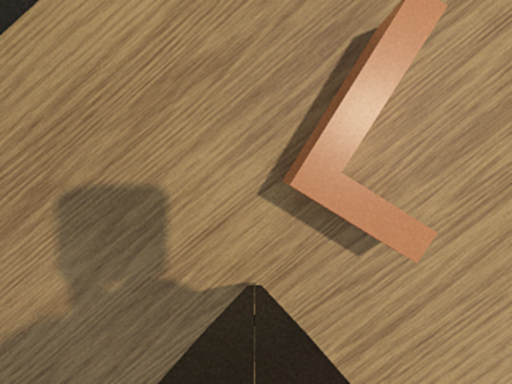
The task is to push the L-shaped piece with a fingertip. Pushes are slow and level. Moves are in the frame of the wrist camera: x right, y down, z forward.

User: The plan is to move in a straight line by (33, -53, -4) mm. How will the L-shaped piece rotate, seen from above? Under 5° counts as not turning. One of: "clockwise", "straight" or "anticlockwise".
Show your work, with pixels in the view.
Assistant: The push goes from (254, 292) to (324, 183).
In the view, it goes mostly up.
The center of mass is at (356, 143). Projected to the push's height, it's at (348, 145).
The push's line passes through the center of mass.
Pushing up, through the center of mass, slides it with almost no turn.
Answer: straight
